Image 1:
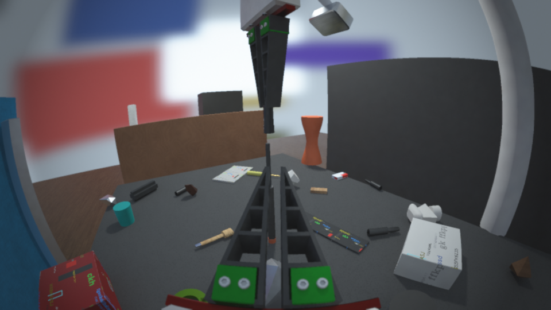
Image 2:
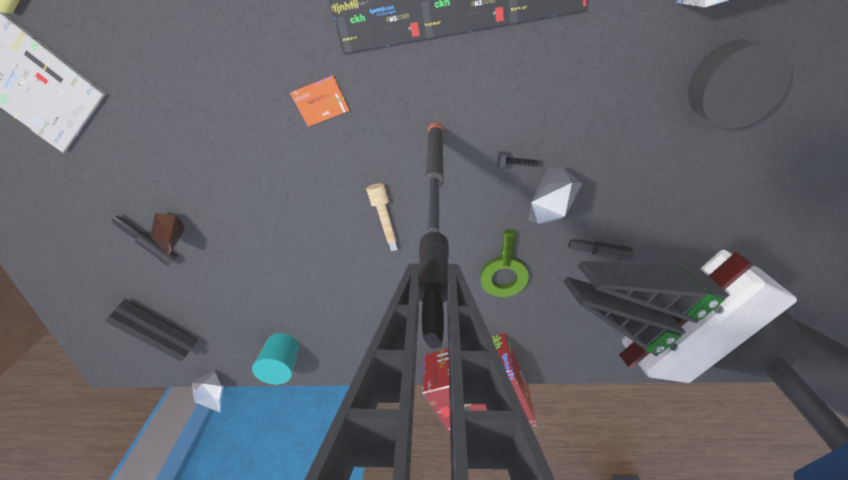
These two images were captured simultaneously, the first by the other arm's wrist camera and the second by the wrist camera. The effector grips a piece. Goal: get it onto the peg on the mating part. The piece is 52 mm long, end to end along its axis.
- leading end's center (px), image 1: (269,132)
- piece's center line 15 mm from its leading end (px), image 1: (268,119)
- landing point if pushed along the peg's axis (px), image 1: (269,143)
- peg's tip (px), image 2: (433,233)
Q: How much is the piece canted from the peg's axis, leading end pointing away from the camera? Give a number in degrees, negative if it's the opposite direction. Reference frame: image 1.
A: +0.2
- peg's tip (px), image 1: (267,143)
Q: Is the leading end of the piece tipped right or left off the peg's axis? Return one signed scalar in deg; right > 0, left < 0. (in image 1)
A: +0.4
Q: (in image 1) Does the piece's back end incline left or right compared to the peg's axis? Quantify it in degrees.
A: 0.4° left
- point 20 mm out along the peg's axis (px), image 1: (266,125)
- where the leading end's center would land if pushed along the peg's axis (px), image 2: (434,228)
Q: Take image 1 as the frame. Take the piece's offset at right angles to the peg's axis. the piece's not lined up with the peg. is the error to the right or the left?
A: to the right
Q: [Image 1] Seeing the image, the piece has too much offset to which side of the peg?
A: The right
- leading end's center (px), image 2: (434,243)
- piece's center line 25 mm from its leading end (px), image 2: (433,283)
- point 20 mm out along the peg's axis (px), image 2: (433,260)
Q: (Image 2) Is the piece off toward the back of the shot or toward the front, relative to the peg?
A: Toward the front
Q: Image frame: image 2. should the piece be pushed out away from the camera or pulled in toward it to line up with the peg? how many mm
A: pushed out away from the camera, 2.3 mm
